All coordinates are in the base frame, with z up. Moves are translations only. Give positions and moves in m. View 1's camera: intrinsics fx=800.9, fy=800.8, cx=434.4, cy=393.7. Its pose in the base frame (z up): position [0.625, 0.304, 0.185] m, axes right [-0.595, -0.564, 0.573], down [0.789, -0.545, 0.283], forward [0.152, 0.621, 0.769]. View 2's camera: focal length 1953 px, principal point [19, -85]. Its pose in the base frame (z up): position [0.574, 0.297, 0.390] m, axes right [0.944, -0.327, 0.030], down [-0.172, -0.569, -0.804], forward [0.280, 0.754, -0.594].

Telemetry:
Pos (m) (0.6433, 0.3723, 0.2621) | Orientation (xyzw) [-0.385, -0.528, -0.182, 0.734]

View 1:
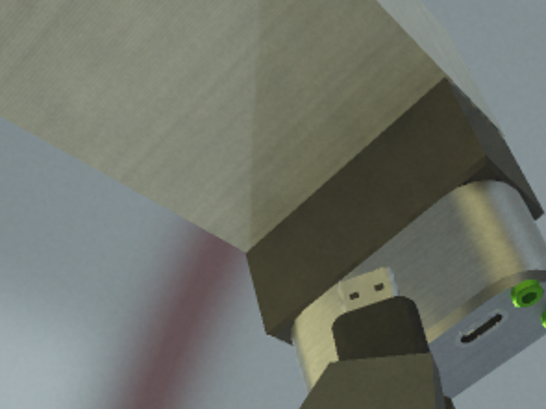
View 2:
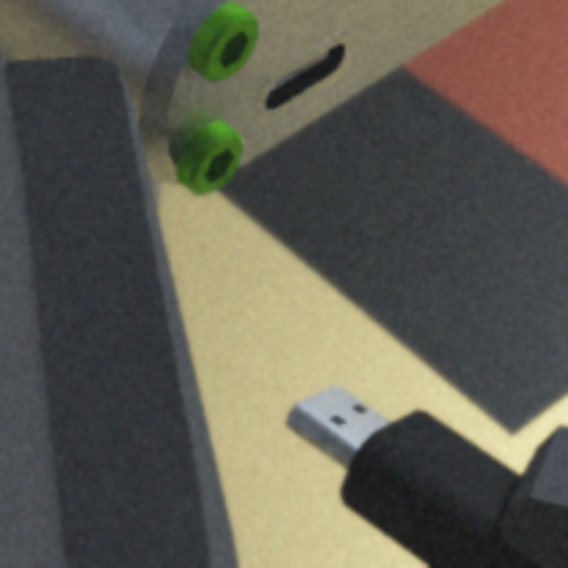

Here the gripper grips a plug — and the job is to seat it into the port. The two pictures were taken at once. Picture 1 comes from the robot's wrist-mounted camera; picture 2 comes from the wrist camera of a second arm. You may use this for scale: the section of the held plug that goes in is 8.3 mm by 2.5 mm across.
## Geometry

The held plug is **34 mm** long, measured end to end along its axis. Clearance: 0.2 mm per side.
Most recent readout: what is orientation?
[-0.385, -0.528, -0.182, 0.734]
